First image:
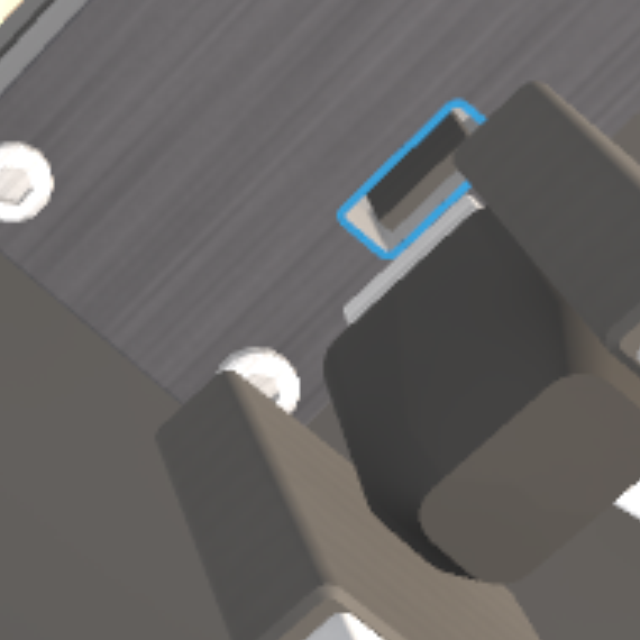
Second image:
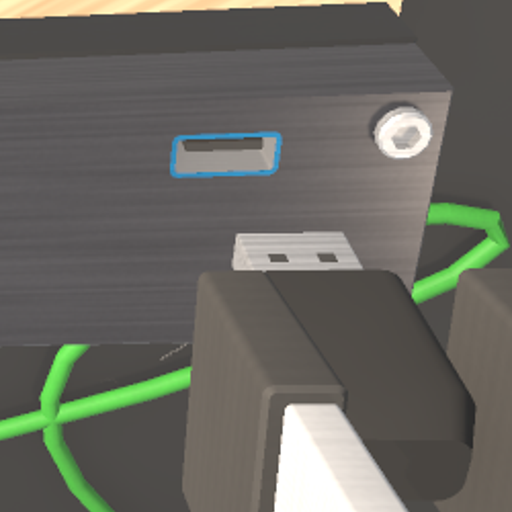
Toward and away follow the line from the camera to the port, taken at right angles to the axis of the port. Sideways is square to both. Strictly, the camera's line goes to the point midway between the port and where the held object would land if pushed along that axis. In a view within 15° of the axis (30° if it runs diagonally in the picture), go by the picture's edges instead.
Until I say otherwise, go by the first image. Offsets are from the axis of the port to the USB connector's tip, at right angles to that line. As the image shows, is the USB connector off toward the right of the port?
No
